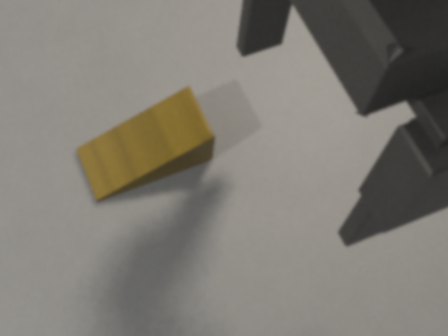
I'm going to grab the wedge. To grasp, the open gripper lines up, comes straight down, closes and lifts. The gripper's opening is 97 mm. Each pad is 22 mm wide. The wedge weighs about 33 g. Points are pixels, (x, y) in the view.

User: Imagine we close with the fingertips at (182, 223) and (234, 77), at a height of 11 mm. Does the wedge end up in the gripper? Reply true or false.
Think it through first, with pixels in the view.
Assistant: Way in: clear.
The fingers overlap it by 16 mm from their tips.
They meet a corner or a slope.
That's too steep for friction to hold.
Answer: false
